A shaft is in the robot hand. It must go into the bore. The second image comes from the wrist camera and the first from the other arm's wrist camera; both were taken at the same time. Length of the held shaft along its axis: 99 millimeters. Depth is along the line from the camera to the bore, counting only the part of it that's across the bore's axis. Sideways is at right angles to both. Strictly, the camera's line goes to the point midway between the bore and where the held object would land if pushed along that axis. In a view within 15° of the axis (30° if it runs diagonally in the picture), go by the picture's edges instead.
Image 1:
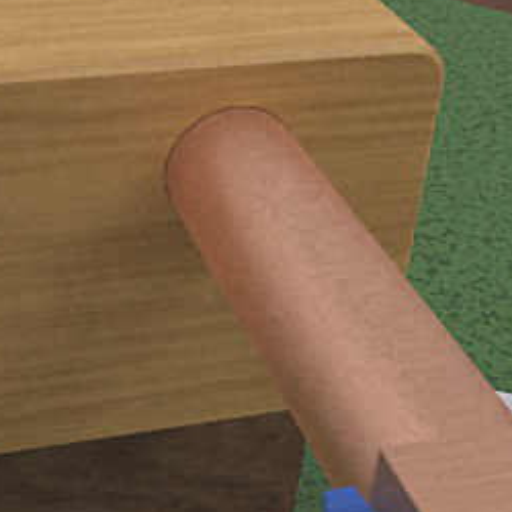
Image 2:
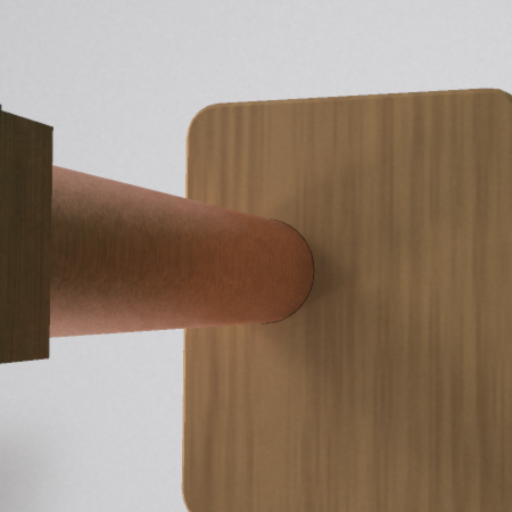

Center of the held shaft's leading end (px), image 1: [230, 167]
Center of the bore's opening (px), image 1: [230, 166]
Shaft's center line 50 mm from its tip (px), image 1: [361, 361]
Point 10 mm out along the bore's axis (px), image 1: [251, 198]
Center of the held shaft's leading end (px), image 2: [264, 271]
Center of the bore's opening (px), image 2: [265, 271]
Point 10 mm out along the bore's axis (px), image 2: [243, 269]
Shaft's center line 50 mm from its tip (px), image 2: [112, 257]
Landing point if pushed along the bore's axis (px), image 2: [265, 271]
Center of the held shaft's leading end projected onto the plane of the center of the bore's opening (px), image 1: [230, 166]
